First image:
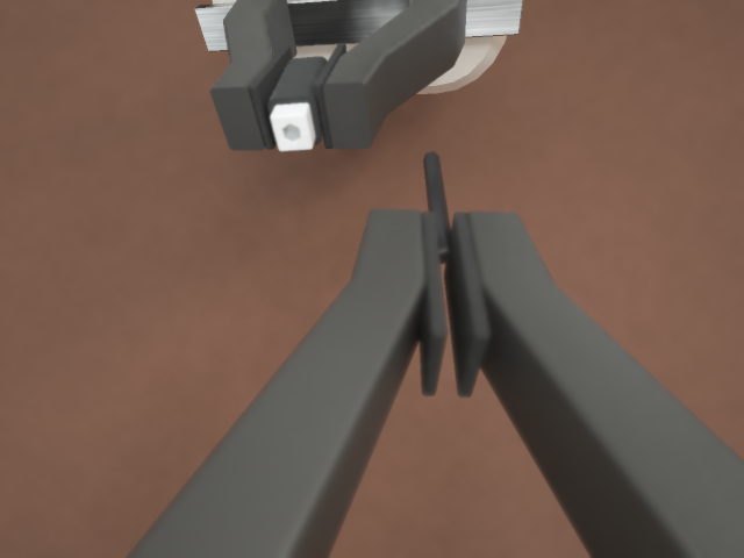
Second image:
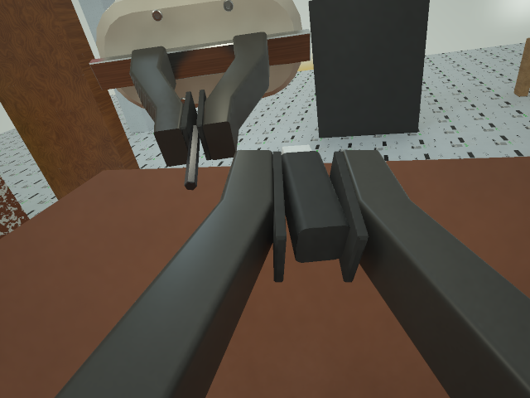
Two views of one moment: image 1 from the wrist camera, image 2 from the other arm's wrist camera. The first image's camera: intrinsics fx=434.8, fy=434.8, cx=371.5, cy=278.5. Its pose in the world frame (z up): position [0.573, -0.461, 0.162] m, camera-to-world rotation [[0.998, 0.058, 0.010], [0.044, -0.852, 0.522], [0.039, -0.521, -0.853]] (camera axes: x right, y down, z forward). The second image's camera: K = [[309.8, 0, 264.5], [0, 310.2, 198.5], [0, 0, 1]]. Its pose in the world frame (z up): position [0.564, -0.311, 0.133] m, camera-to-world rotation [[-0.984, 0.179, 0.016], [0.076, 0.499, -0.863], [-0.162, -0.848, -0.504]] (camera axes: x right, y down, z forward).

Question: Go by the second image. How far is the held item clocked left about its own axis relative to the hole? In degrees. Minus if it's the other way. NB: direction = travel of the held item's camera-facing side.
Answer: 16
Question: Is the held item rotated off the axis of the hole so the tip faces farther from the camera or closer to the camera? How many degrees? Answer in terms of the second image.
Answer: closer, 1°
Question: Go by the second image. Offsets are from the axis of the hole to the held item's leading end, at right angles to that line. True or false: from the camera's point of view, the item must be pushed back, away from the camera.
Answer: False
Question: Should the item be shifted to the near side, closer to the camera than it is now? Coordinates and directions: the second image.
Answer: Yes
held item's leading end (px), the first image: [431, 157]
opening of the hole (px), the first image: [291, 133]
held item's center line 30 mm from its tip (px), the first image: [443, 251]
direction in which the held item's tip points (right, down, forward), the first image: [0.03, -0.72, 0.70]
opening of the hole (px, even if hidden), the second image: [294, 157]
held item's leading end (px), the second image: [190, 186]
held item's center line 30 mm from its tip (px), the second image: [195, 131]
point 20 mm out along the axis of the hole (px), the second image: [283, 120]
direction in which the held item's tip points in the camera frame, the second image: [0.12, 0.67, -0.73]
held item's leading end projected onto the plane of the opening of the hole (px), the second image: [190, 186]
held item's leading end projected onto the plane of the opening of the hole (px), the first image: [431, 157]
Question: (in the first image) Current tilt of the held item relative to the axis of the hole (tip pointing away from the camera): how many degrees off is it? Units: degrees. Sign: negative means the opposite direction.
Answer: -1
